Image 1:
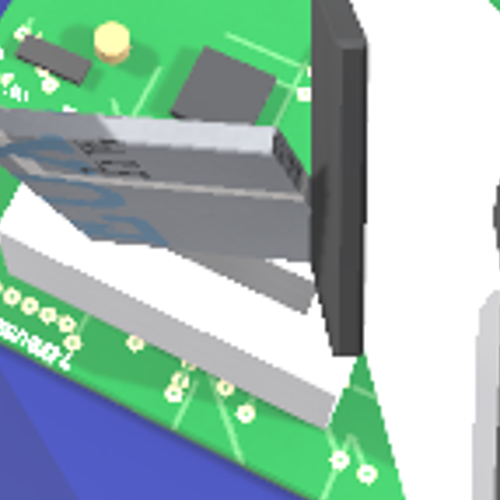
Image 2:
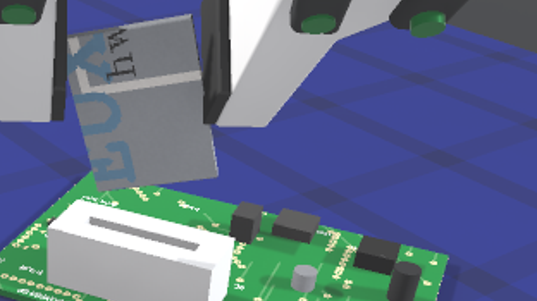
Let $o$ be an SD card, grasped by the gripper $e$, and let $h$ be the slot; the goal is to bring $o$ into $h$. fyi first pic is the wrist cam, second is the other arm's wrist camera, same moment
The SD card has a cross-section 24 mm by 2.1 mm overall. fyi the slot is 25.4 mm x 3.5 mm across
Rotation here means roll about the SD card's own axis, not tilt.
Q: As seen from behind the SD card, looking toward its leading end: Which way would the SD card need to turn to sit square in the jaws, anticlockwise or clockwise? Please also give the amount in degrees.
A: 11 deg anticlockwise
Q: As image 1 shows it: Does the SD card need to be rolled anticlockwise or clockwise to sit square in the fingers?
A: anticlockwise
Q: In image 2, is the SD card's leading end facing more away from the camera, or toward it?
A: away
